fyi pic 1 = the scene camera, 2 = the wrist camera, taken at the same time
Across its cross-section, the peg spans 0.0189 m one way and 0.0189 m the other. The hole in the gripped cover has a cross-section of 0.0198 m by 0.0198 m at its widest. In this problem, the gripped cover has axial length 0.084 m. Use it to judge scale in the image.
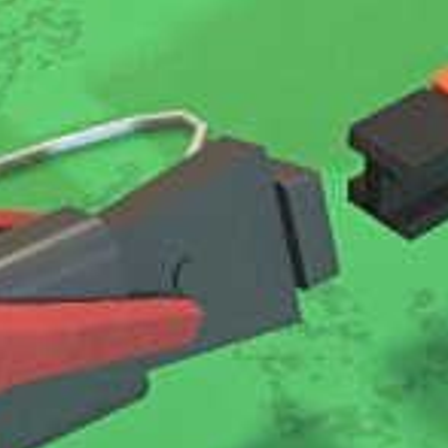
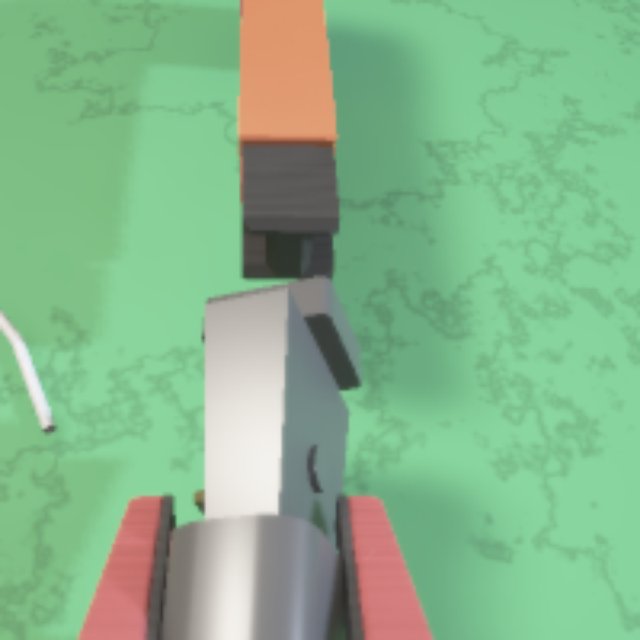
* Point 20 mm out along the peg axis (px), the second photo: (291, 337)
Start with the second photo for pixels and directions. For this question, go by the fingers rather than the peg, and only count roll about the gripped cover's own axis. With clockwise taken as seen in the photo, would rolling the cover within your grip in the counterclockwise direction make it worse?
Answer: Yes
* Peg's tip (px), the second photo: (289, 256)
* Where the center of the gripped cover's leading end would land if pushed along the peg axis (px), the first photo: (368, 174)
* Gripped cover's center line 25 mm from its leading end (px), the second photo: (280, 442)
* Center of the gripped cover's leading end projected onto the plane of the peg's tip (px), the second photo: (283, 247)
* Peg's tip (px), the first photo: (372, 188)
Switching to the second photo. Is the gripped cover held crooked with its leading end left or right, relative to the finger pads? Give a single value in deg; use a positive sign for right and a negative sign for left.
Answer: 3
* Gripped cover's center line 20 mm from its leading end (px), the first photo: (216, 250)
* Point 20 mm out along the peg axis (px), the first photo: (297, 228)
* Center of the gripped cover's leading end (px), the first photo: (296, 213)
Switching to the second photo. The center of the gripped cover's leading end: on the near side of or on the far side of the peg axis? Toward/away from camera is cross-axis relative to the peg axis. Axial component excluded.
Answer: Near side
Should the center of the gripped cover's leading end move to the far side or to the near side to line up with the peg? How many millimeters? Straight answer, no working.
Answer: 2.8 mm to the far side
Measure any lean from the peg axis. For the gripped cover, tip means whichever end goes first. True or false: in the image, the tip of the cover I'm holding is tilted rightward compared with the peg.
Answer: True
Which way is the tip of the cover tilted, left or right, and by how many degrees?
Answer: Right, 3 degrees
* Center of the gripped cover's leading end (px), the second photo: (285, 324)
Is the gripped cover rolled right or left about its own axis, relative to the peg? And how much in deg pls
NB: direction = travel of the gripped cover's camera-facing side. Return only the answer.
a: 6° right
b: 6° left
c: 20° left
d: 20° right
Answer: c
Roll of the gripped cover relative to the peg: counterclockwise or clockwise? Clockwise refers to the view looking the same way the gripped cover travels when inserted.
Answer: Counterclockwise
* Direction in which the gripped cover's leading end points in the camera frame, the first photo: [0.83, -0.37, 0.43]
